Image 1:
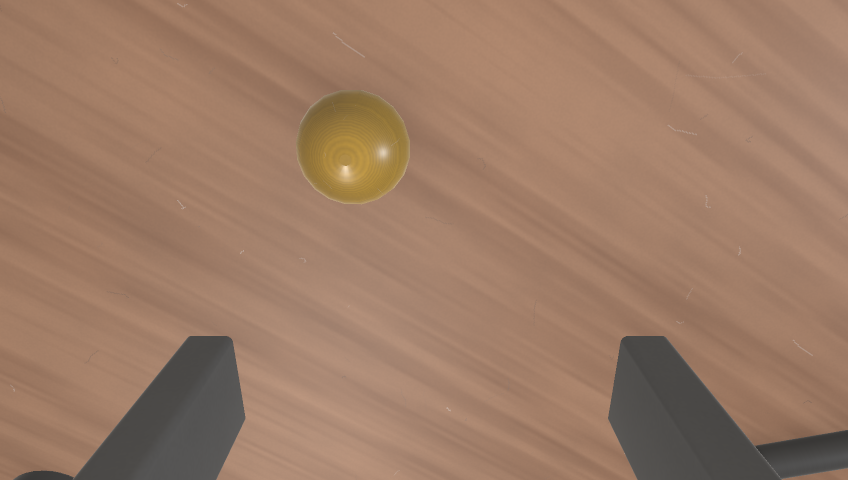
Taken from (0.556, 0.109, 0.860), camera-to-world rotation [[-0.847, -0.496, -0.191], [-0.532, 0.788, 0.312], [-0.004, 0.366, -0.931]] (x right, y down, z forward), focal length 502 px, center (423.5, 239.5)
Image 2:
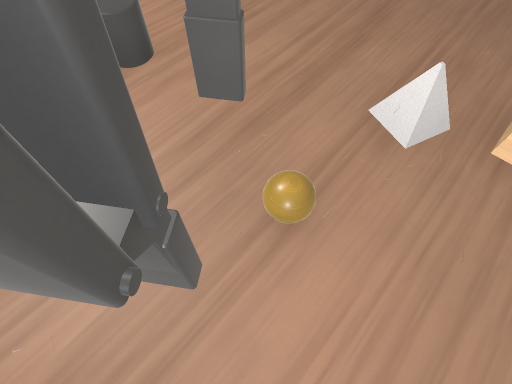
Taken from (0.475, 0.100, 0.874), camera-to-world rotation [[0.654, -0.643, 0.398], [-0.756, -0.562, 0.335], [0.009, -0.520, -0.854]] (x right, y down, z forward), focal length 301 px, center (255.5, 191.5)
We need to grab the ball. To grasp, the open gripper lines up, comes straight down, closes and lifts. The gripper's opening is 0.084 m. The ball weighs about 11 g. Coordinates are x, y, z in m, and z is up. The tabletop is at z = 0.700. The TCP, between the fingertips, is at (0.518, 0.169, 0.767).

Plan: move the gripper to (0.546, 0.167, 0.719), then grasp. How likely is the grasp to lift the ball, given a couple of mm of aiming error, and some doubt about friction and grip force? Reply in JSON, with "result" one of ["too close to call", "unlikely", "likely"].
{"result": "unlikely"}
